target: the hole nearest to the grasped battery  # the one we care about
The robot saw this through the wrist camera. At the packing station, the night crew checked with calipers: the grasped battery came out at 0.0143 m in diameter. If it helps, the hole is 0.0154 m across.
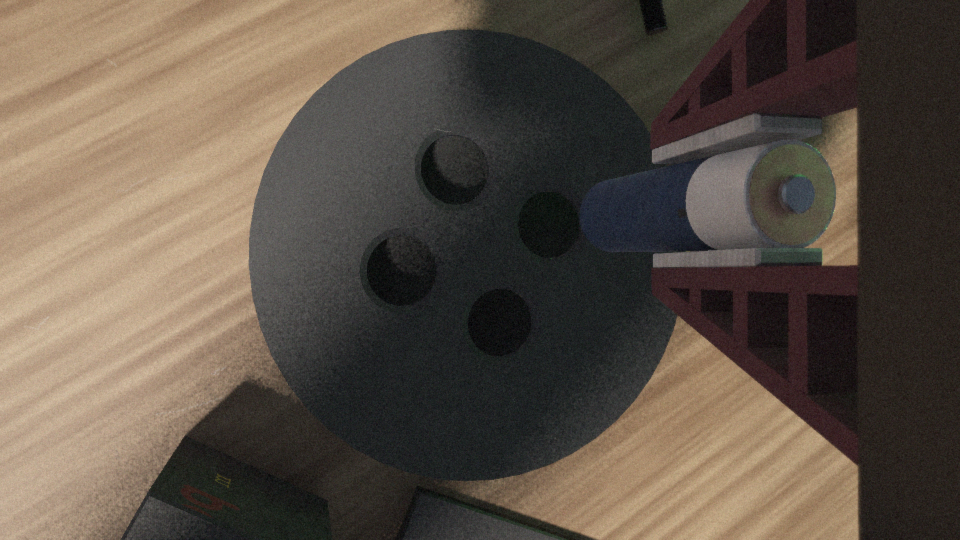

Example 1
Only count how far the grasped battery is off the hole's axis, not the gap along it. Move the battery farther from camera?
No
